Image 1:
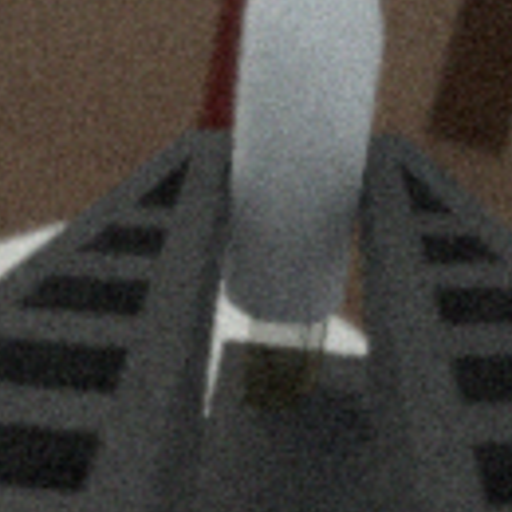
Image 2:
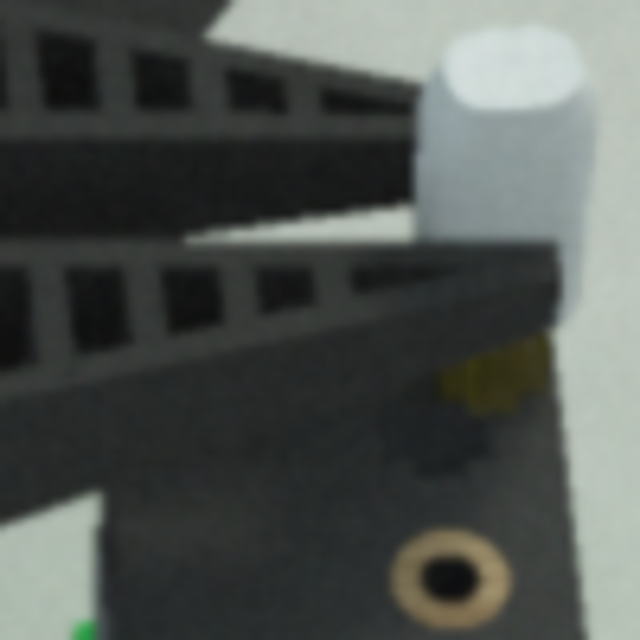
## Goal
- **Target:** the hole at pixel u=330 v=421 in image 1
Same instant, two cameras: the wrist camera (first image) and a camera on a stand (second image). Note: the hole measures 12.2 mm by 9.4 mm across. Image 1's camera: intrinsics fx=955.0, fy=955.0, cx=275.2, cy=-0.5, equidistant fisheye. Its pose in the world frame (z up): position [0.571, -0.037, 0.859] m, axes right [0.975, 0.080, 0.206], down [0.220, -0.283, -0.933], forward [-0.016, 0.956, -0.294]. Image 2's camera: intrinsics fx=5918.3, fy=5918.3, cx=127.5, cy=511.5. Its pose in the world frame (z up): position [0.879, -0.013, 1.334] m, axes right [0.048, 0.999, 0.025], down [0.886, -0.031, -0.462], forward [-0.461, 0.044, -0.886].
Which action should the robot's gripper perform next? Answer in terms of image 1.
Turn the held object 3° clockwise, as seen from its tail end. Shift the held object 7.6 mm right and 5.8 mm toward the camera. Then push it straight in.
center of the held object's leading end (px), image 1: (270, 379)
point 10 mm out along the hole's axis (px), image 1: (341, 355)
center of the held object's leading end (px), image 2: (488, 372)
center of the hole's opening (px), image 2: (436, 433)
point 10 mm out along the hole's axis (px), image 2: (442, 378)
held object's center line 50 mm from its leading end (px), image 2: (512, 82)
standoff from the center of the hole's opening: 0.3 mm
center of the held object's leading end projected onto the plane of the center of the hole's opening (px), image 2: (487, 374)
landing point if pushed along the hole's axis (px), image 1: (270, 381)
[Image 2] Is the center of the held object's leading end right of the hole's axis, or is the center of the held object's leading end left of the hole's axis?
right
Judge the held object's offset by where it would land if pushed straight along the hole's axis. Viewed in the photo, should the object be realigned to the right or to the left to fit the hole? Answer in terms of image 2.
Left
